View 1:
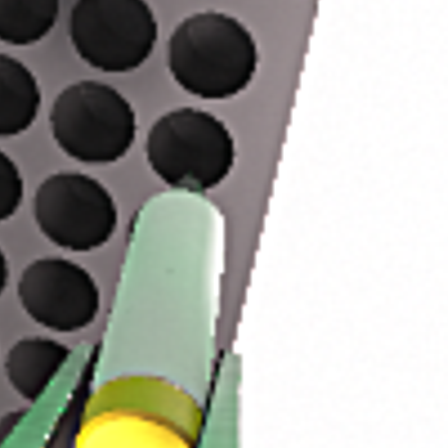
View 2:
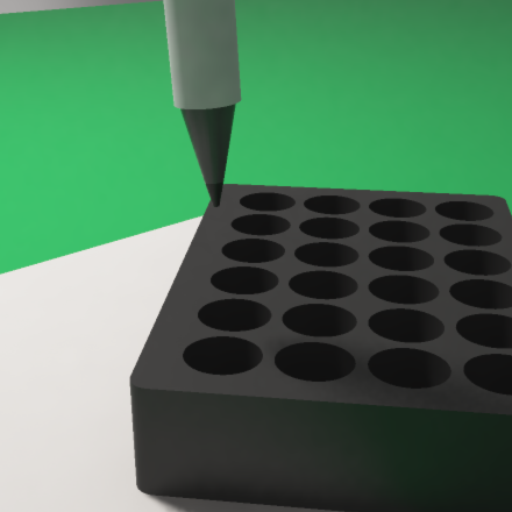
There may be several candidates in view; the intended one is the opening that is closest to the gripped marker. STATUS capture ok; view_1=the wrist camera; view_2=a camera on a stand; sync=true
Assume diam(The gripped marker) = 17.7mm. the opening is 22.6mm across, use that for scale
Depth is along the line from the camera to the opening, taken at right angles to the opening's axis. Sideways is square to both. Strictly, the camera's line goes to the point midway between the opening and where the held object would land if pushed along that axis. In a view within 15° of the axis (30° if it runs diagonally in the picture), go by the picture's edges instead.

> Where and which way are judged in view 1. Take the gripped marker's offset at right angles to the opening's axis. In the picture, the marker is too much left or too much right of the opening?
Too much right
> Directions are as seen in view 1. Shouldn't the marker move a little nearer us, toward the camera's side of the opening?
No
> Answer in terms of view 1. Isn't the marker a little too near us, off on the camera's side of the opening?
Yes
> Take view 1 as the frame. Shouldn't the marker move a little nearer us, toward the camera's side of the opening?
No
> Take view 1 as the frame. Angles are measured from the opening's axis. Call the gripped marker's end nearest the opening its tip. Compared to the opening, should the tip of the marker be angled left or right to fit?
Right.
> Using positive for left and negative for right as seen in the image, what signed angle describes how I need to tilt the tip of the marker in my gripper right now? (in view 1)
-5°
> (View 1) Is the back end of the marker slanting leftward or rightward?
It slants rightward.
